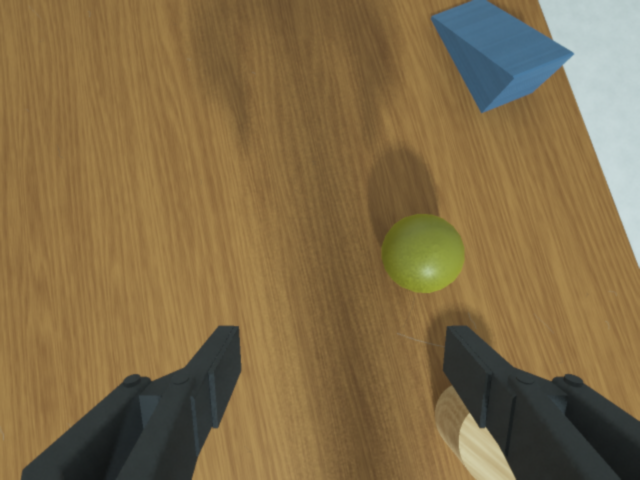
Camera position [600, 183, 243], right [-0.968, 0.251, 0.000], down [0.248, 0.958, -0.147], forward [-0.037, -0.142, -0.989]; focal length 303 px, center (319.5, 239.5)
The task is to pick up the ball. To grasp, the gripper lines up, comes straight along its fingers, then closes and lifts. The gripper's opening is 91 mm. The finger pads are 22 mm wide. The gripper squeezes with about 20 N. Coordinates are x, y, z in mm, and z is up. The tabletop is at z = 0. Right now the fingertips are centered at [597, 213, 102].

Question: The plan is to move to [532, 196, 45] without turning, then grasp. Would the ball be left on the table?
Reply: Yes
